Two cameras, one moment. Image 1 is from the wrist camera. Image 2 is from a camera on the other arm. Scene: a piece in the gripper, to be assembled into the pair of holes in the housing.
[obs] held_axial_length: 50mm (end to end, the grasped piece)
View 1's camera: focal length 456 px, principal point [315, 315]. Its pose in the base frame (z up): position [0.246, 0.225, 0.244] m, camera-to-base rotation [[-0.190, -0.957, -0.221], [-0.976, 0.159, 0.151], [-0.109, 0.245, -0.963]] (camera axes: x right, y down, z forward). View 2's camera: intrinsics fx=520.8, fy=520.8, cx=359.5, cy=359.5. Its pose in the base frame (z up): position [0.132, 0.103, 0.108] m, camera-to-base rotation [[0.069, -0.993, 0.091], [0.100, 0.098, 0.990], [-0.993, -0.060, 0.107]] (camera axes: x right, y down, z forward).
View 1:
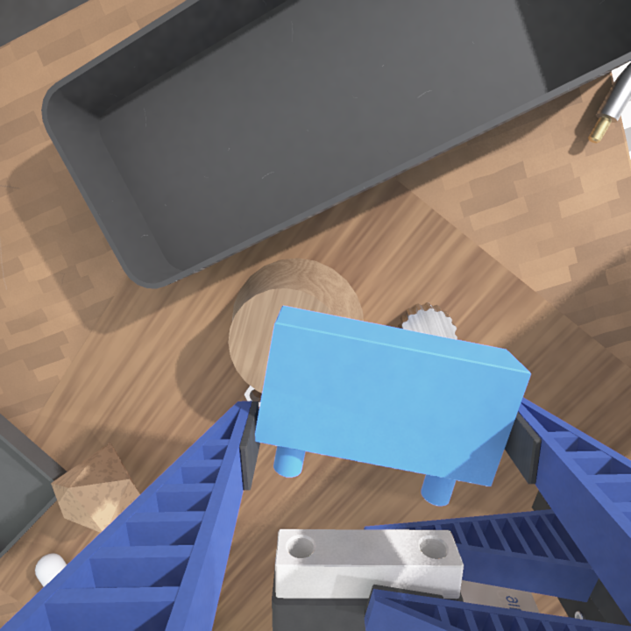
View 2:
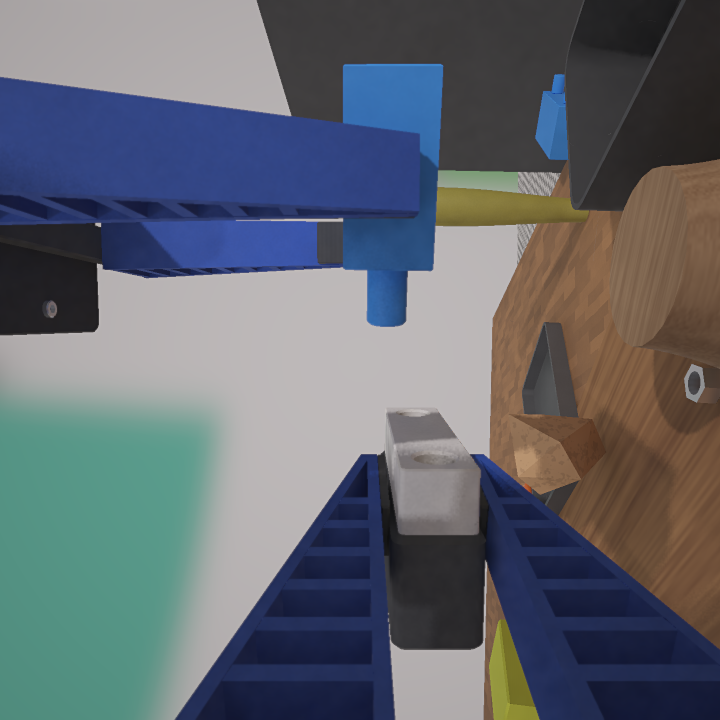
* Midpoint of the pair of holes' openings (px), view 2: [422, 431]
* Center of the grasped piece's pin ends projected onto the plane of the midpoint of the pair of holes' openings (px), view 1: [357, 568]
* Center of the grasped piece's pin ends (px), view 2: [385, 304]

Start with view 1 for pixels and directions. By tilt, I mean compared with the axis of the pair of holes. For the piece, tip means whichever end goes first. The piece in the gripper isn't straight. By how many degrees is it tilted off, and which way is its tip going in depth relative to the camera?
2°, tip toward the camera

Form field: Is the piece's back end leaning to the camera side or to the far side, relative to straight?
The back end leans 2° to the far side.
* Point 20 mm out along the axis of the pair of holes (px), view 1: [369, 499]
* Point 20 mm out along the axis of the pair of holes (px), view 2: [423, 356]

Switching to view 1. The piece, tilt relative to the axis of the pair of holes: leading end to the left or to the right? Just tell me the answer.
Left

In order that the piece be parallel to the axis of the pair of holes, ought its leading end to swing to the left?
No
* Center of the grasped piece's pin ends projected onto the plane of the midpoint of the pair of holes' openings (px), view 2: [385, 427]

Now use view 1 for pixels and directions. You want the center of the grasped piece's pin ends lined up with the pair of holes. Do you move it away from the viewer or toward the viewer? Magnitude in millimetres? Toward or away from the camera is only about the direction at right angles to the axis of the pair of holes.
Away, 10.2 mm

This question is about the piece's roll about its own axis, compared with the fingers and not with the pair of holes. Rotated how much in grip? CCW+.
-2°

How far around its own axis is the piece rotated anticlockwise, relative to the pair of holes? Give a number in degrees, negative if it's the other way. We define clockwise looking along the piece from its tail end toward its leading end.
-2

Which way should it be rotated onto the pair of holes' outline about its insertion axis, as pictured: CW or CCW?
CCW
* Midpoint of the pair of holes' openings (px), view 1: [367, 546]
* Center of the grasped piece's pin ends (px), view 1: [360, 483]
